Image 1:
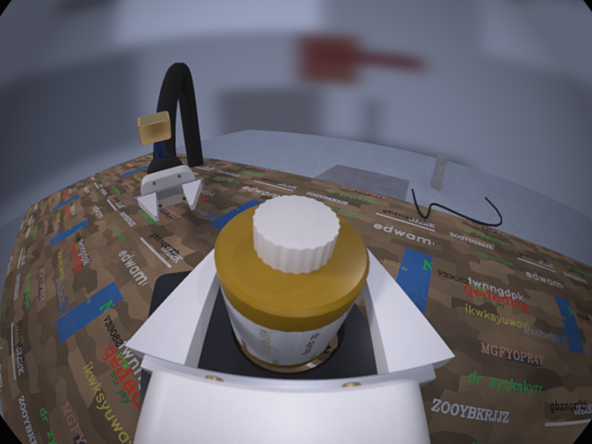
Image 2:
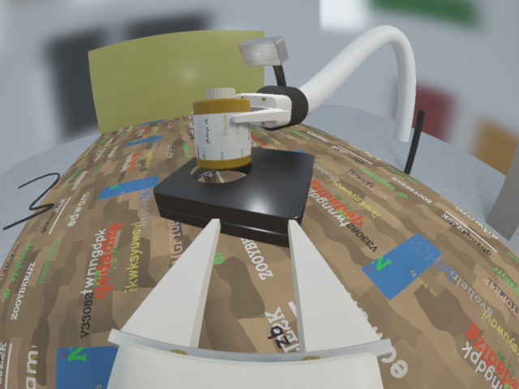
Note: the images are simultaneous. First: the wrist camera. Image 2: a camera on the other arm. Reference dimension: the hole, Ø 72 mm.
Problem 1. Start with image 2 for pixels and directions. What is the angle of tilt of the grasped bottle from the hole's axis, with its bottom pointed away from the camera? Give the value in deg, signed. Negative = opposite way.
-9

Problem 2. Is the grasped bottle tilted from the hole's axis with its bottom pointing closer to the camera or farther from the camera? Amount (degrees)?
9° closer

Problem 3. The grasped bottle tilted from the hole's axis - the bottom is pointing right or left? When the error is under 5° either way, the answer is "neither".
neither

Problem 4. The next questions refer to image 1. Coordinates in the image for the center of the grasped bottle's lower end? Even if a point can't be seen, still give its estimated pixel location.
(283, 322)

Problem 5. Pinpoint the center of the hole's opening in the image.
(288, 322)

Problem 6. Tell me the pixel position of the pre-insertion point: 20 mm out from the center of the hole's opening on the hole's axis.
(287, 304)

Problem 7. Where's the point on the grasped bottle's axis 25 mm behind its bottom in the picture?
(286, 303)

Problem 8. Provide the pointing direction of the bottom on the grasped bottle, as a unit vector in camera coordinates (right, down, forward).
[-0.10, 0.80, 0.59]

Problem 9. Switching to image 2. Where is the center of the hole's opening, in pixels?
(220, 167)

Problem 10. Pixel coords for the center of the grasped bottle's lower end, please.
(224, 162)

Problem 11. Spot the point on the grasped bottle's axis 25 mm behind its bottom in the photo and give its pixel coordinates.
(222, 141)

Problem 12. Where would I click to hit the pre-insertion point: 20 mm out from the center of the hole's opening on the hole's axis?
(219, 151)

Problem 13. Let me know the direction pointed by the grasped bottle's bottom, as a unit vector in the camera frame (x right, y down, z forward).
[0.01, 0.92, 0.39]

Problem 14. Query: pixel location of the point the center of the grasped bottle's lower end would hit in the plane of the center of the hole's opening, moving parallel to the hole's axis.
(224, 166)

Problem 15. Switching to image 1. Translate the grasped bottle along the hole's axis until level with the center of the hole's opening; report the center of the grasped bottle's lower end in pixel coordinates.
(284, 326)

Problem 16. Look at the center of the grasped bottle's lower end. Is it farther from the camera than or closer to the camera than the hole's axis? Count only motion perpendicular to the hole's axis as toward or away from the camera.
closer
